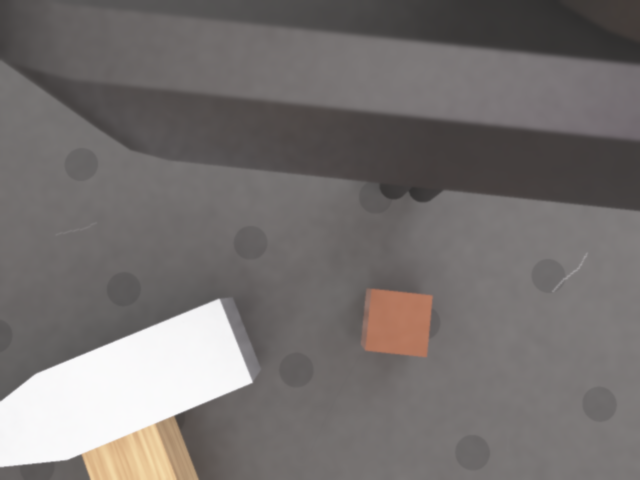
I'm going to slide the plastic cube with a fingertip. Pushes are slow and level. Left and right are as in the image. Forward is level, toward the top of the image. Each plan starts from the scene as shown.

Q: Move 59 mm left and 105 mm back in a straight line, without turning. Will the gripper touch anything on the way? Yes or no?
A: Yes

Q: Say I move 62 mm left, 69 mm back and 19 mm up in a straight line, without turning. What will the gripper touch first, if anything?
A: The hammer

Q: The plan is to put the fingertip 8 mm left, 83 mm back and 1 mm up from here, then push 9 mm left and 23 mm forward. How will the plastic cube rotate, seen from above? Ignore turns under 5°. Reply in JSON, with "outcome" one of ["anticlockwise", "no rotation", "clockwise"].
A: {"outcome": "clockwise"}
